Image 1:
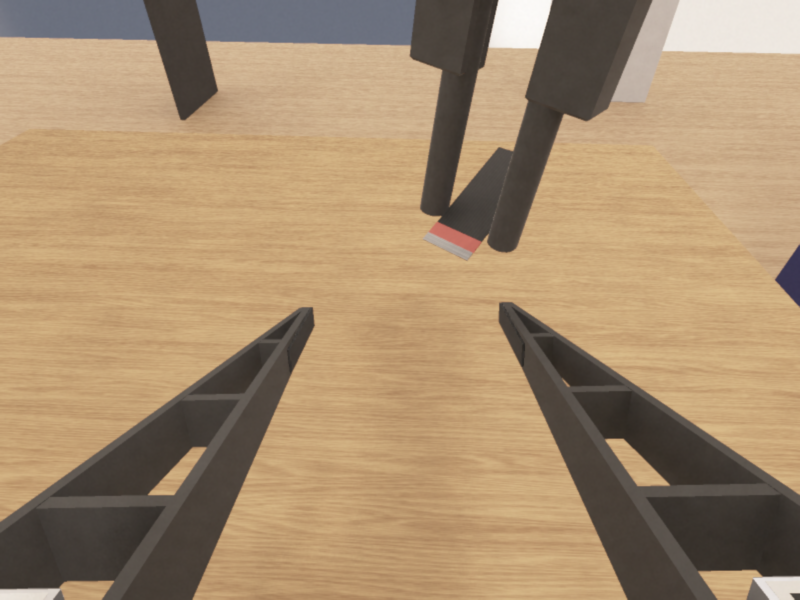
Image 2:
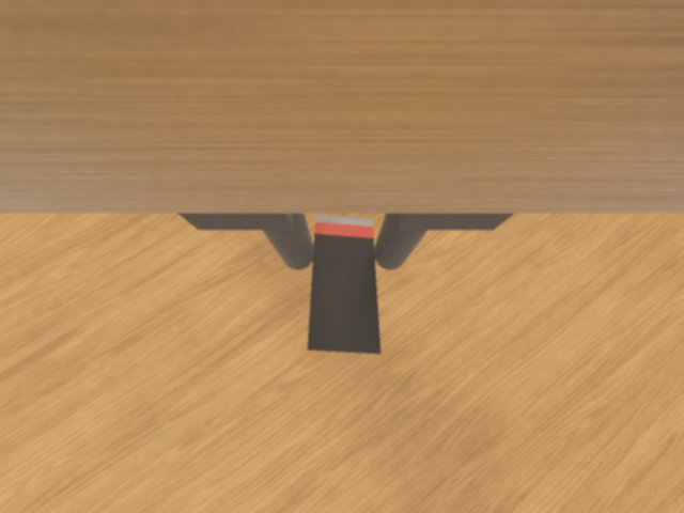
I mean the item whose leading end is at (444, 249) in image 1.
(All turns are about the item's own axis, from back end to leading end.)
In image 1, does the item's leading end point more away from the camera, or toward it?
toward
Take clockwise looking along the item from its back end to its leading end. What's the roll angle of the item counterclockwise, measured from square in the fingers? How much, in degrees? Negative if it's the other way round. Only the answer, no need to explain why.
-7
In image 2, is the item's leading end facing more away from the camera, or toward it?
away
